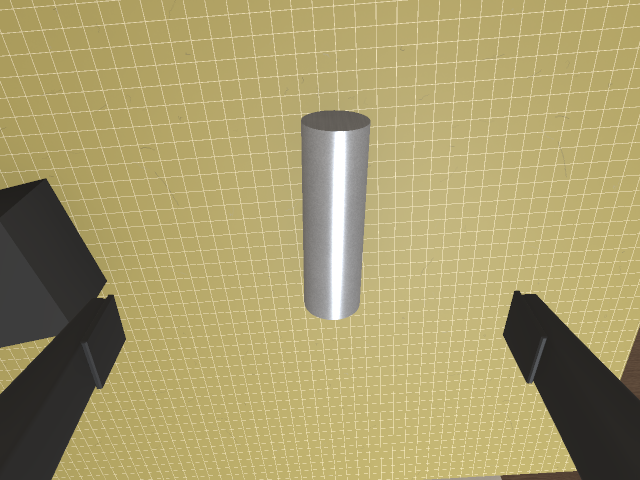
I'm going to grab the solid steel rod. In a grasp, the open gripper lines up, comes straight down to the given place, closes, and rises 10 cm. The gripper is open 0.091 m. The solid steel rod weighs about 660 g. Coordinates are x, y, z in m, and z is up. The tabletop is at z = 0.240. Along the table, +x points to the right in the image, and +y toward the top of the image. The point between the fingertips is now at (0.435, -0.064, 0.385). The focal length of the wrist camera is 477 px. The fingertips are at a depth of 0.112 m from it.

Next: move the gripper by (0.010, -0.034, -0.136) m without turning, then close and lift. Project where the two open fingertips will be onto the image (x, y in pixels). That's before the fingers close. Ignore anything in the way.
(244, 194) and (420, 193)

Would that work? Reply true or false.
true

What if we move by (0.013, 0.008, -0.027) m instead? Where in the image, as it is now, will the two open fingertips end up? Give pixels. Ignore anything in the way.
(196, 229) and (527, 227)

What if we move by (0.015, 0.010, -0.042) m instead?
(211, 198) and (514, 196)
